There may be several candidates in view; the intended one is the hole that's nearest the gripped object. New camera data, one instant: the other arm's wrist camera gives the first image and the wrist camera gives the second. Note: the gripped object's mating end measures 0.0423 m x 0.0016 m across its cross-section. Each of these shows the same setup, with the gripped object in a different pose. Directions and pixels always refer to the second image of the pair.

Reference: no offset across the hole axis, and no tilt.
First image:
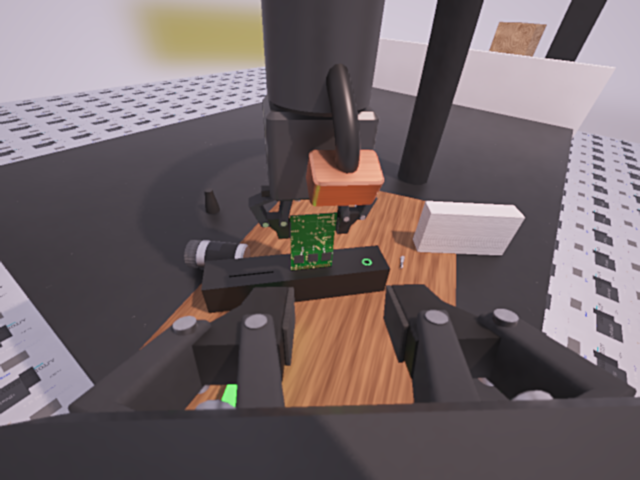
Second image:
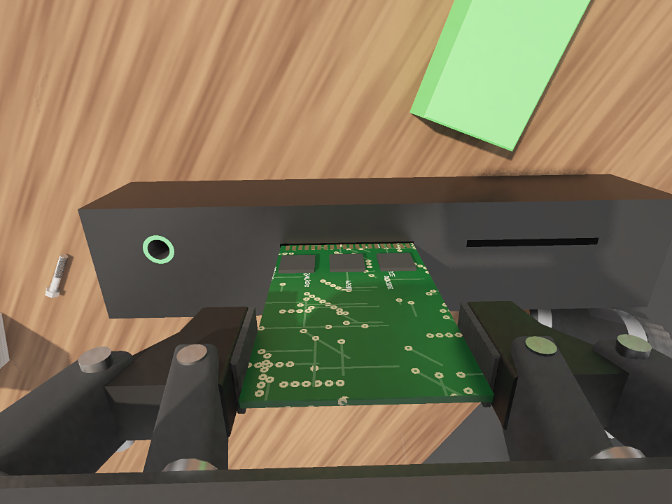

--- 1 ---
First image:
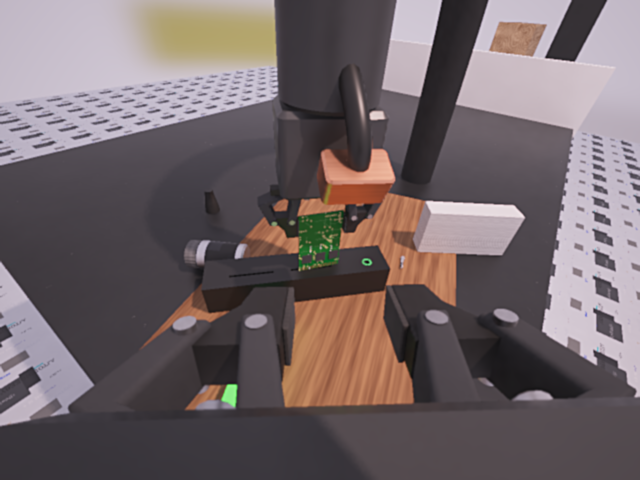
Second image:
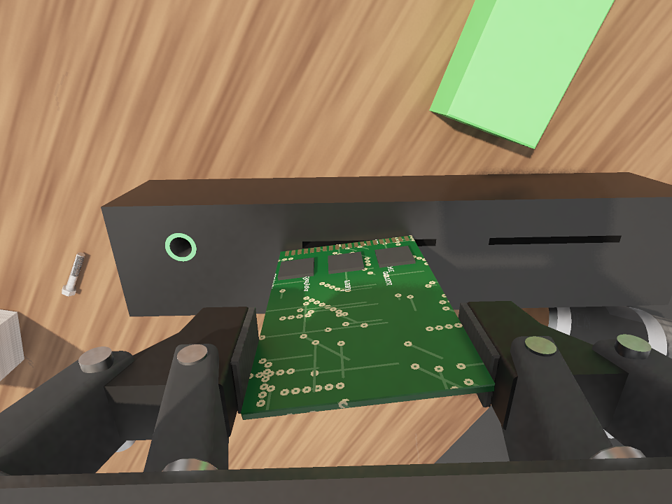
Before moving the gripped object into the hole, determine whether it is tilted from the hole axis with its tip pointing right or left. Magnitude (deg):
0°

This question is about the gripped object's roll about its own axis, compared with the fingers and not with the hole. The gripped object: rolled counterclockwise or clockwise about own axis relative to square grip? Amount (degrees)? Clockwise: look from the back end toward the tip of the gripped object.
Counterclockwise, 6°

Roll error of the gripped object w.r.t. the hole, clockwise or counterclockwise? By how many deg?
Counterclockwise, 6°

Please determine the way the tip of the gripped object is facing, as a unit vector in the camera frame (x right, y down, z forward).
[-0.03, -0.41, 0.91]
